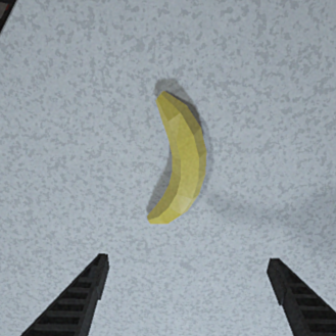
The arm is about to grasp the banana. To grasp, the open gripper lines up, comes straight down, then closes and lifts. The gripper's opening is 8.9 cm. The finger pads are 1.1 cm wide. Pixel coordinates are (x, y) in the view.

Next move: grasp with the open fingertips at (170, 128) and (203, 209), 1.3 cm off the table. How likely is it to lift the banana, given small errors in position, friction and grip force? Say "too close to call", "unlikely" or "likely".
unlikely
